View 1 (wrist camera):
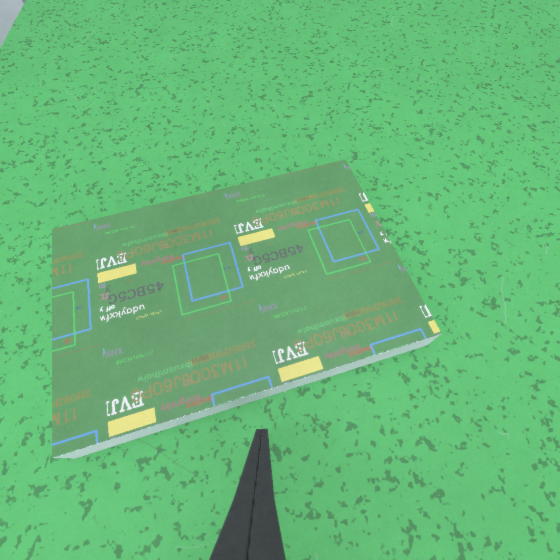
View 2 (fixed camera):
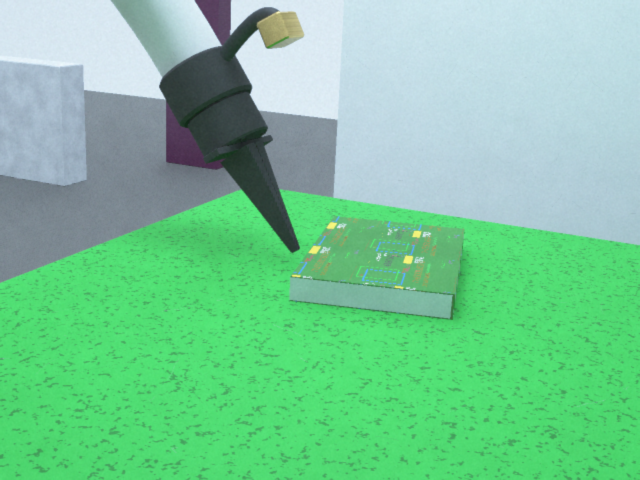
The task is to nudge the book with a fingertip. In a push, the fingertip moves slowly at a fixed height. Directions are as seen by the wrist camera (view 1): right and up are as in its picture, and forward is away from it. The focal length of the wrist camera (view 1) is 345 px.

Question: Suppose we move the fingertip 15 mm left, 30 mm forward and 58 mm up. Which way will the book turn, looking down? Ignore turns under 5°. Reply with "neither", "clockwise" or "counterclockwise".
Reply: neither

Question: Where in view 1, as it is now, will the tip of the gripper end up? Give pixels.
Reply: (238, 308)

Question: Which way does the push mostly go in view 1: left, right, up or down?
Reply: up

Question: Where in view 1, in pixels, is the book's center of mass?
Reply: (232, 285)

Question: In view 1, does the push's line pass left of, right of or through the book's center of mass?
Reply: Through it

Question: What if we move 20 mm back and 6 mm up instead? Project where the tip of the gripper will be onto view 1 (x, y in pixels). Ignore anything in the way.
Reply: (259, 441)

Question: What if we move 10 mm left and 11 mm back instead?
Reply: (237, 446)

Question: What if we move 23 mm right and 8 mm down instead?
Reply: (311, 452)
